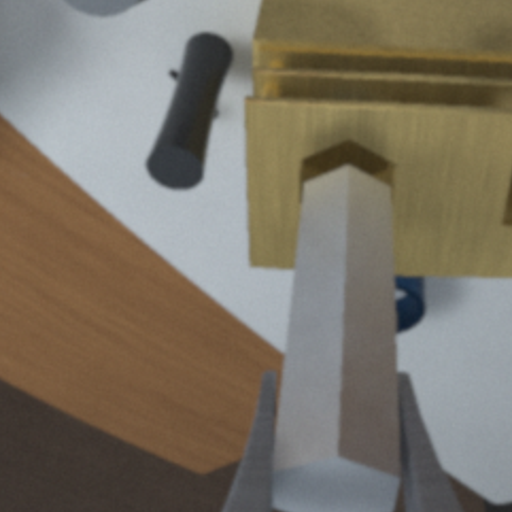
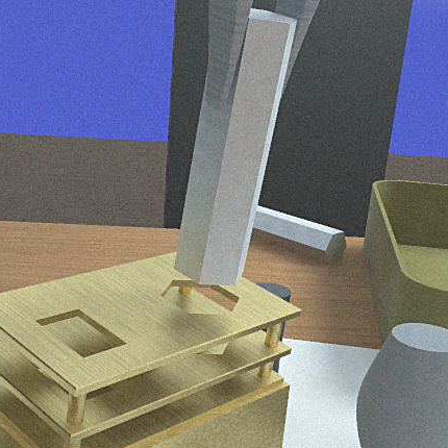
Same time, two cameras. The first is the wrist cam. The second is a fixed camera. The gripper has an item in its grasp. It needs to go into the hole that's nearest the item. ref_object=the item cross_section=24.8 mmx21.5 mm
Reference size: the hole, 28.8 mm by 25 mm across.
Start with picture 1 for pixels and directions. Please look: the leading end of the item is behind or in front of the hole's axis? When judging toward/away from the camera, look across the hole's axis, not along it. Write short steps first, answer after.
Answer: Picture 1: leading end at (346, 204), hole at (346, 184)
Picture 2: leading end at (208, 270), hole at (200, 296)
Let g be the gap along the axis, d the offset away from picture 1's camera, and s the offset to the right in picture 1
s ≈ 0.1 mm
In picture 1 it looks 5.2 mm out along the axis: 0.6 g + 0.8 d = 5.2
In picture 2 it looks 9.2 mm out along the axis: 0.9 g + 0.28 d - 0.34 s = 9.2
Solving: g = 10.7 mm, d = -1.6 mm
Final answer: In front
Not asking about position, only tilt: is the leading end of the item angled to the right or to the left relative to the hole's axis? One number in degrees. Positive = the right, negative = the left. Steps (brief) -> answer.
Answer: Leading end at (346, 204)
50 mm back along its center line: (340, 354)
If it were straight, that would be at (340, 355)
The difference has a component of 0.3 px to the right
At about 4.95 px/mm, that's 0.3 / 4.95 = 0.1 mm
Its tail end leans asin(0.1 / 50) = 0° that way
Final answer: 0
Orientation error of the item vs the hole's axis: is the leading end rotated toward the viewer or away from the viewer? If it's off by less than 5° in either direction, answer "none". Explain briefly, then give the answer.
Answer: If it were straight, the item would be seen about 38° from end-on
It's seen about 38° from end-on
Its tail end leans 38 - 38 = 0°
Final answer: none
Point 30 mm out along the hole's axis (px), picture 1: (343, 260)
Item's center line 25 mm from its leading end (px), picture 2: (222, 201)
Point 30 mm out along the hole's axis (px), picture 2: (215, 216)
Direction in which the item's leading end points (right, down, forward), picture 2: [-0.16, 0.87, 0.46]
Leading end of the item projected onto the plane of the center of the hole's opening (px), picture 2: (203, 298)
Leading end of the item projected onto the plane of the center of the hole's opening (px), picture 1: (347, 179)
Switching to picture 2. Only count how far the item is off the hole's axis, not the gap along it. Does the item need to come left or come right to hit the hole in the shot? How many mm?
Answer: Left, 1.1 mm
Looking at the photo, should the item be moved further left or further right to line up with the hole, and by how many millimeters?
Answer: Further left, 1.1 mm
